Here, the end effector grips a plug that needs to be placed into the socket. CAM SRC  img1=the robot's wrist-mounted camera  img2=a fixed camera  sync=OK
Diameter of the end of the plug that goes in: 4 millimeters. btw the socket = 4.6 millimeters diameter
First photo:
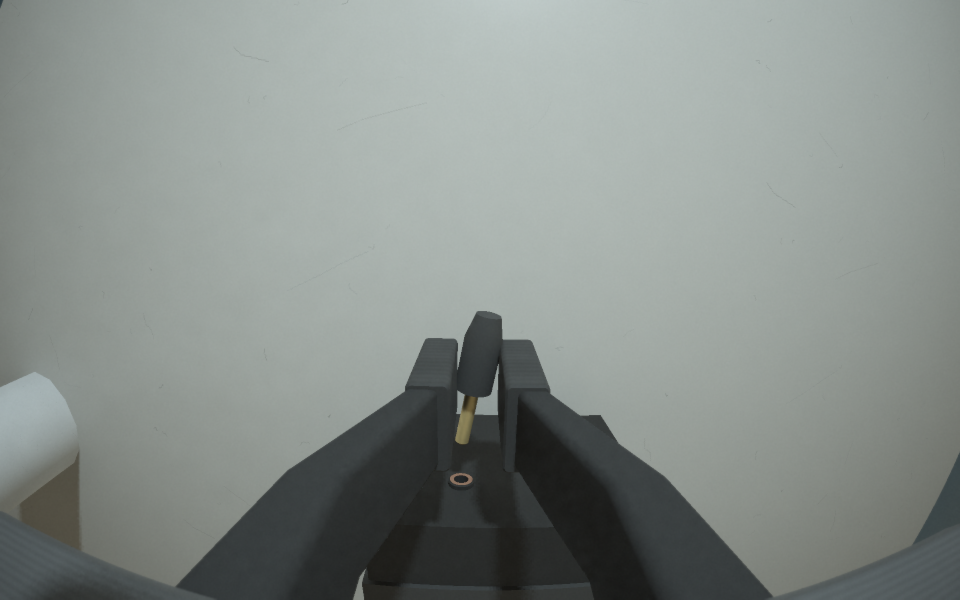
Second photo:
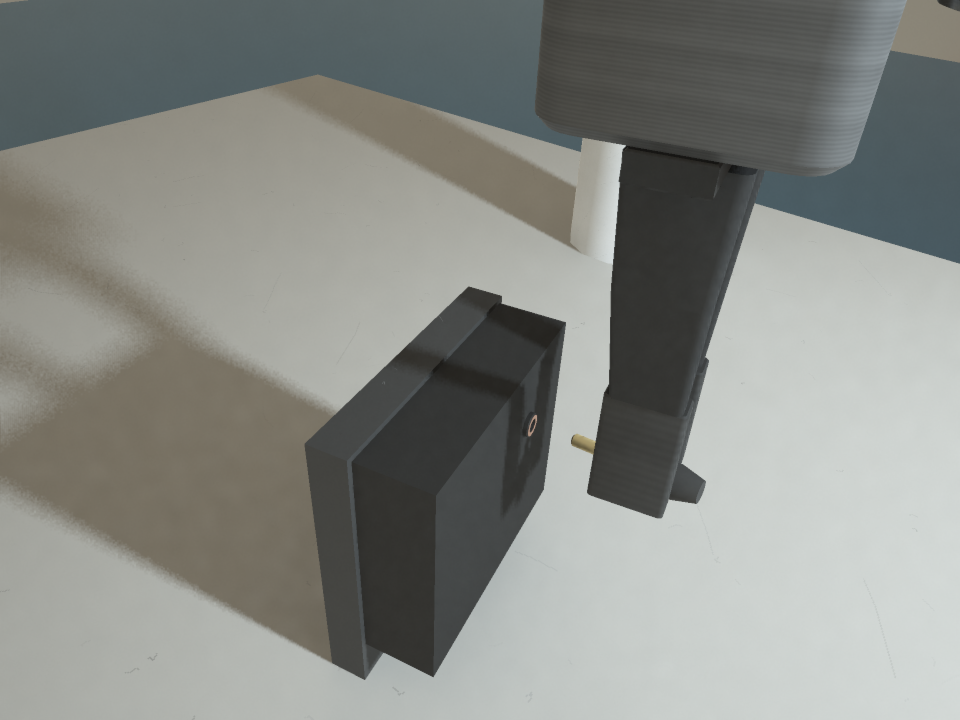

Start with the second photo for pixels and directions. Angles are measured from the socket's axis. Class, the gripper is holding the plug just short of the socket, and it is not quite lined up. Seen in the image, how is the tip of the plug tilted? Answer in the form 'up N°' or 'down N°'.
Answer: up 3°

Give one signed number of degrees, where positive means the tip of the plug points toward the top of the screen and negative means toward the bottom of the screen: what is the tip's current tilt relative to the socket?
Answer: 3

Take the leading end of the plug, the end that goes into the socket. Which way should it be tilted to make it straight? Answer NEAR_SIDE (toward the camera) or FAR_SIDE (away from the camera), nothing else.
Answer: NEAR_SIDE

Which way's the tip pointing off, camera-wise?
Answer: Away from the camera.

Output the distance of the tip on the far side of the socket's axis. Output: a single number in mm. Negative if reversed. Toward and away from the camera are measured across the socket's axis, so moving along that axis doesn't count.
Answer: 0
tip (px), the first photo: (461, 442)
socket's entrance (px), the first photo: (461, 479)
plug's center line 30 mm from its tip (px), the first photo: (481, 349)
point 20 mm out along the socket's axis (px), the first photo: (462, 421)
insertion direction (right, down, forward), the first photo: [-0.04, 0.98, 0.18]
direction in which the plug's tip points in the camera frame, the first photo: [-0.20, 0.95, 0.23]
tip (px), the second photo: (573, 439)
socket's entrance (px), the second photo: (532, 425)
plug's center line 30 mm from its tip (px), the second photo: (666, 478)
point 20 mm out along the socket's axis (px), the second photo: (594, 446)
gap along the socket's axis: 13 mm
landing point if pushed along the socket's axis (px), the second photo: (532, 425)
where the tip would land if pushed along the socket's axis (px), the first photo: (460, 479)
